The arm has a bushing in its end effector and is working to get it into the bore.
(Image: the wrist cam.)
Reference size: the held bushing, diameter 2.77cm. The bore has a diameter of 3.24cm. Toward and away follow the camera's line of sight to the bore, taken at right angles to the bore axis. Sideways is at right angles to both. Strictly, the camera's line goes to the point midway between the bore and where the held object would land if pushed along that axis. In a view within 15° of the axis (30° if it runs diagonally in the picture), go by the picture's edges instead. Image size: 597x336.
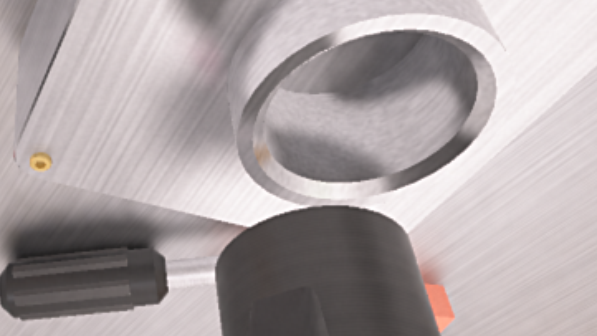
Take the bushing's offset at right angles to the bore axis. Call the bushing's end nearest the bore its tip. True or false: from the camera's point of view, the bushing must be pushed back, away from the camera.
False
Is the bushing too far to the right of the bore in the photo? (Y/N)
N
